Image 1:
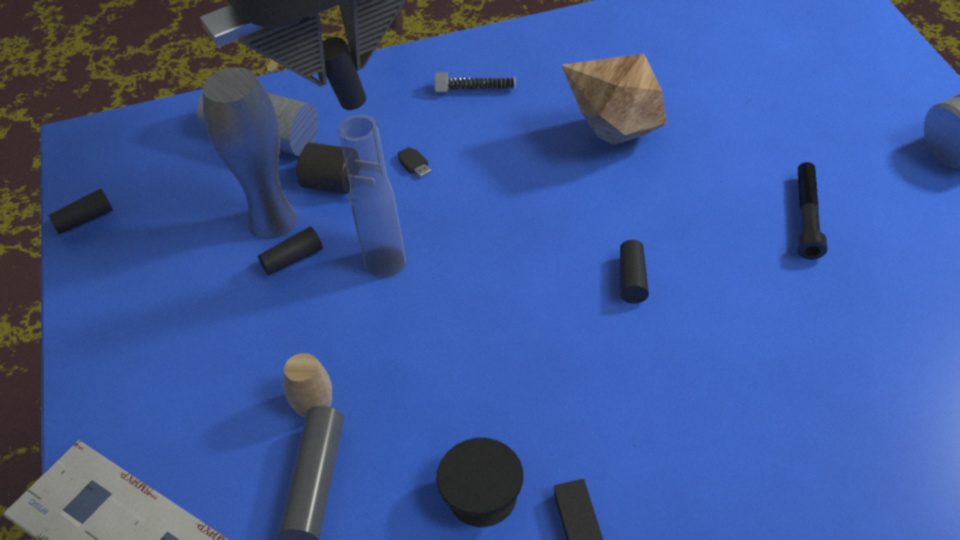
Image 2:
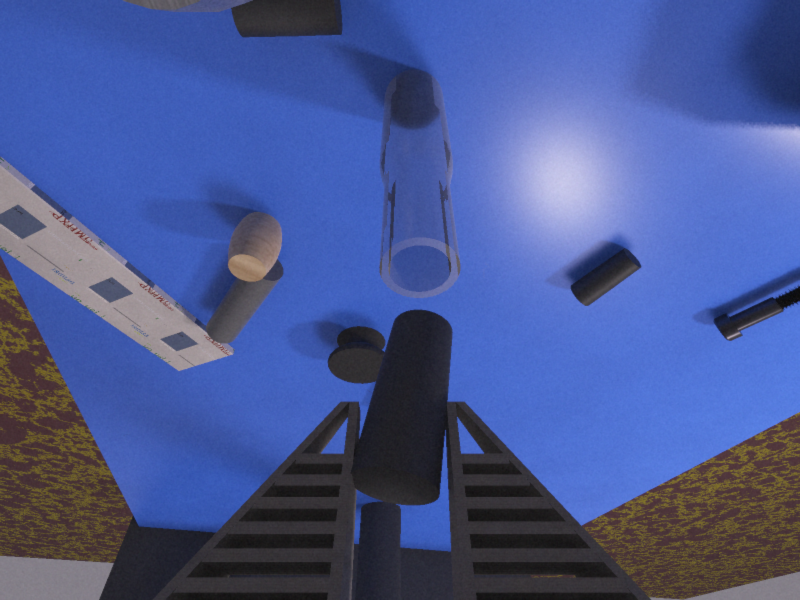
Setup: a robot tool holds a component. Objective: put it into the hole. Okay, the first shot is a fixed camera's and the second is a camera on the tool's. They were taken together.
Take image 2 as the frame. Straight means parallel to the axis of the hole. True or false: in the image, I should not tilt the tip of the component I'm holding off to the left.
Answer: False
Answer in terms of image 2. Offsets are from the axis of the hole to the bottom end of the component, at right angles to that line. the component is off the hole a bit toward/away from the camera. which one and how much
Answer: away, 1 mm
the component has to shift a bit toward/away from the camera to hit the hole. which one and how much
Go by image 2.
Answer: toward, 1 mm
